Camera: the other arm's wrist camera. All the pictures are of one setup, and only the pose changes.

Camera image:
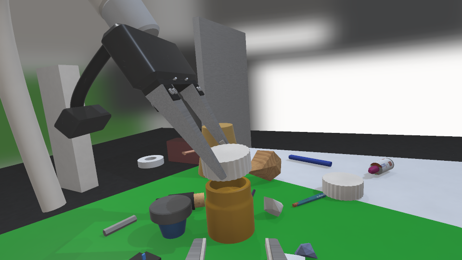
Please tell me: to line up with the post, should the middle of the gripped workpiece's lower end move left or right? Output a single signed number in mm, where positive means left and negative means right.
+0.5
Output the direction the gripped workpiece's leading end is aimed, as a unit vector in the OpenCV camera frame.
[0.12, 0.95, 0.28]

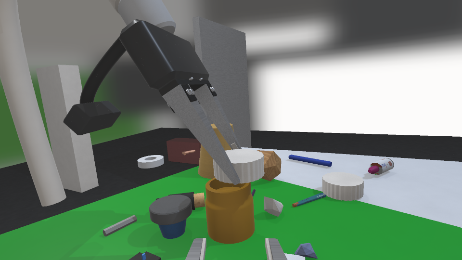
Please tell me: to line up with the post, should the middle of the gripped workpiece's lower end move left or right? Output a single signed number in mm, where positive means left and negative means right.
+13.1
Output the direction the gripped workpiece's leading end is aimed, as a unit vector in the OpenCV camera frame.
[0.05, 0.98, 0.18]

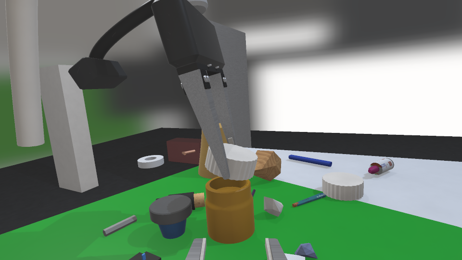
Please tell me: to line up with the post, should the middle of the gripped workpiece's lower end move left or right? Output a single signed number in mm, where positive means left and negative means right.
+2.6
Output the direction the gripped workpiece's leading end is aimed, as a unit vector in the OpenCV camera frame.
[-0.21, 0.95, 0.22]

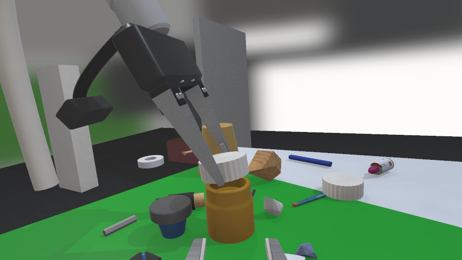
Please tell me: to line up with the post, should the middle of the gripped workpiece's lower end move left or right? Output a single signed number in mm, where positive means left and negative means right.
-2.2
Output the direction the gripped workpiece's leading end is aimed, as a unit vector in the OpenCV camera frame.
[0.18, 0.98, 0.10]
